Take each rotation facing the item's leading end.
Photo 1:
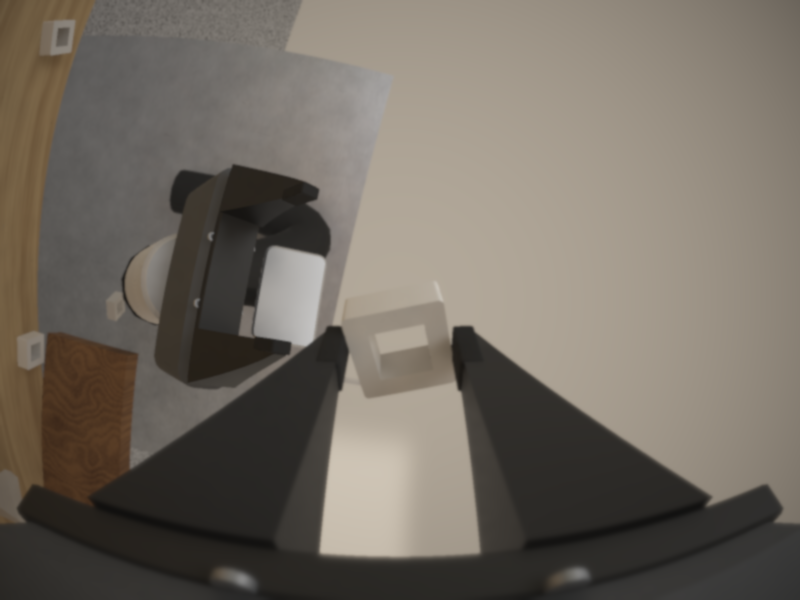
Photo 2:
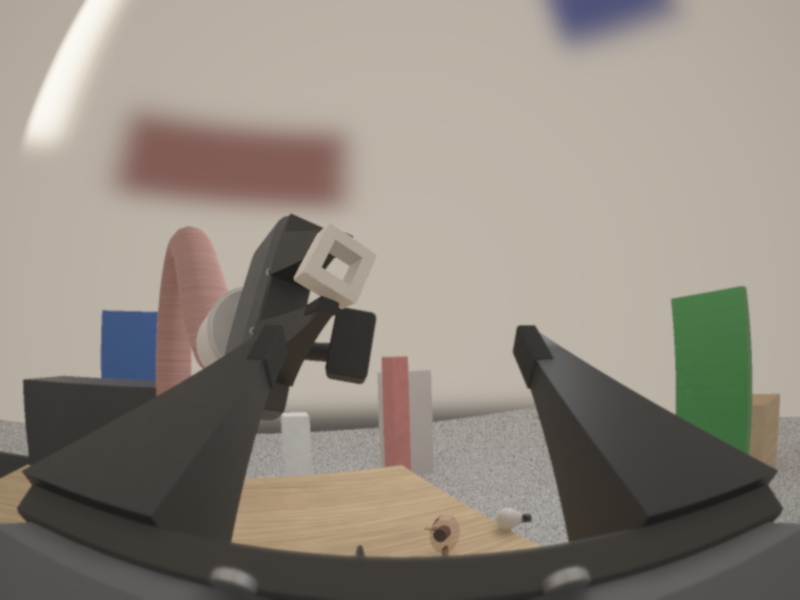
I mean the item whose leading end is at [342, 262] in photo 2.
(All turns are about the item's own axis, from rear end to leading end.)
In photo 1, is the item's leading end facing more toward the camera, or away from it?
away

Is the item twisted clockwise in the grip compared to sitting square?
yes

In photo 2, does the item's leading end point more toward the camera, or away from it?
toward
